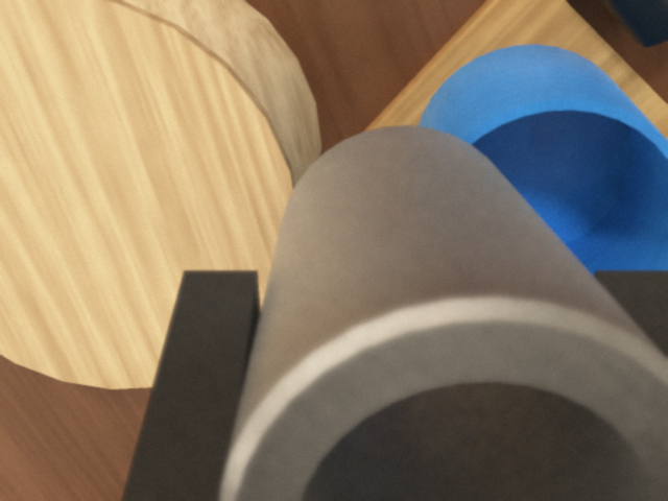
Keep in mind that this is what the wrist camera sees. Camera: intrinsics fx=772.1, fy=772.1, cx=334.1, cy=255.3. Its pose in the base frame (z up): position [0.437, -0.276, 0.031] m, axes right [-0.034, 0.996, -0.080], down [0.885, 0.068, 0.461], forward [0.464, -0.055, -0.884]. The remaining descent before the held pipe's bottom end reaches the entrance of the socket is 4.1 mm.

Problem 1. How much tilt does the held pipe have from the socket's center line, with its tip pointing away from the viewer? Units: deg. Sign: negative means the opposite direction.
7
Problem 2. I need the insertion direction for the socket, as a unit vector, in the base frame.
[0.00, 0.00, -1.00]
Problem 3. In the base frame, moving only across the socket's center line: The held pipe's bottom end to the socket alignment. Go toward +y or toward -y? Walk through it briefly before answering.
Move to the right ≈ 19.1 mm, along [-0.28, 0.96, 0.00]
Move away from the viewer ≈ 4.0 mm, along [0.96, 0.28, 0.00]
y: 19.1 × 0.96 + 4.0 × 0.28 = 19.5 mm
=> +y
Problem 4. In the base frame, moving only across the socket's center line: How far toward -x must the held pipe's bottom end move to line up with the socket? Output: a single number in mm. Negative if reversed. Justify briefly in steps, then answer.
Move to the right ≈ 19.1 mm, along [-0.28, 0.96, 0.00]
Move away from the viewer ≈ 4.0 mm, along [0.96, 0.28, 0.00]
x: 19.1 × -0.28 + 4.0 × 0.96 = -1.5 mm
=> 1.5
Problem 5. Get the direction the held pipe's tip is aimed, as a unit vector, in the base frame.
[0.15, -0.07, -0.99]
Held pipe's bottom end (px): (400, 246)
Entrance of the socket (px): (552, 232)
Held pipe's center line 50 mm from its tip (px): (461, 490)
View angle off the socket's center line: 28 degrees
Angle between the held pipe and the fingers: 16 degrees
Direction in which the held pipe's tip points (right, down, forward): [0.00, -0.33, 0.94]
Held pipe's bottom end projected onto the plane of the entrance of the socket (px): (400, 232)
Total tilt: 9 degrees
